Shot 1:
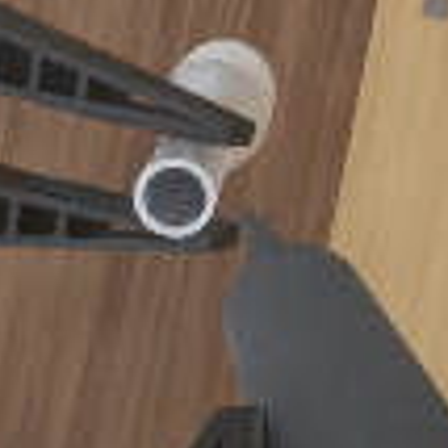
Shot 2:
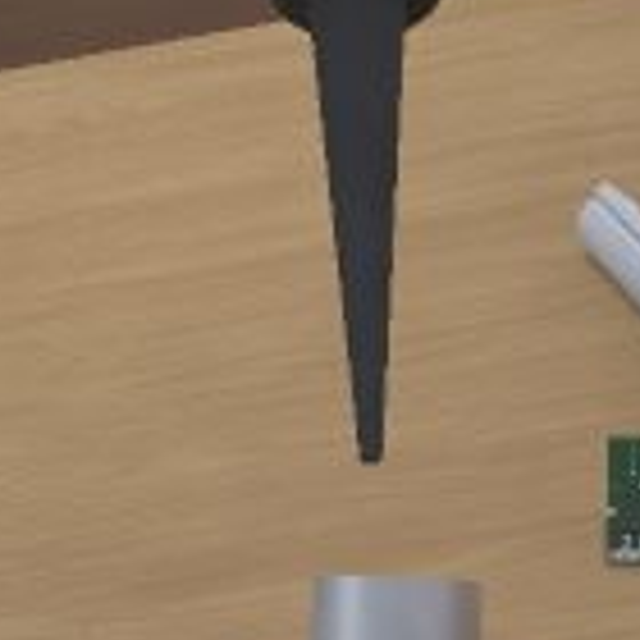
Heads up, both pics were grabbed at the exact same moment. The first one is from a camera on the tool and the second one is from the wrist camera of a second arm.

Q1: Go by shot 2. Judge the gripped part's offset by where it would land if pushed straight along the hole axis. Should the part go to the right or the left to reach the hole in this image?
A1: The right
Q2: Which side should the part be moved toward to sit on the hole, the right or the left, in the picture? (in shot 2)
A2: right
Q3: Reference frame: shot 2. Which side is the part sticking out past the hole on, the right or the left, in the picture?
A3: left
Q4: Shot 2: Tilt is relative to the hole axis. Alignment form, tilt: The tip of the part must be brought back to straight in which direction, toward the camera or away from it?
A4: The tip must be brought back 10° away from the camera.
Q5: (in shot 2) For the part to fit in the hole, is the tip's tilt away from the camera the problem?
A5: No
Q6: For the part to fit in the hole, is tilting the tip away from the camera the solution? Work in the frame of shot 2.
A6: Yes
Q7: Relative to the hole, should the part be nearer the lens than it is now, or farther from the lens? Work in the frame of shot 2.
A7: Nearer
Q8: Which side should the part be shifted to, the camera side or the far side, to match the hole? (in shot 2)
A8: The camera side, 12.7 mm.
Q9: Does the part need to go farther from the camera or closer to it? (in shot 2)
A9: Closer to the camera, by 12.7 mm.
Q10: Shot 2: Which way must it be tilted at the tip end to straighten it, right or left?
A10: left
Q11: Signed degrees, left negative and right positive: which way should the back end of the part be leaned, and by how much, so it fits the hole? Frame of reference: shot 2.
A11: +3°
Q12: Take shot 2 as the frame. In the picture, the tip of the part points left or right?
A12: right
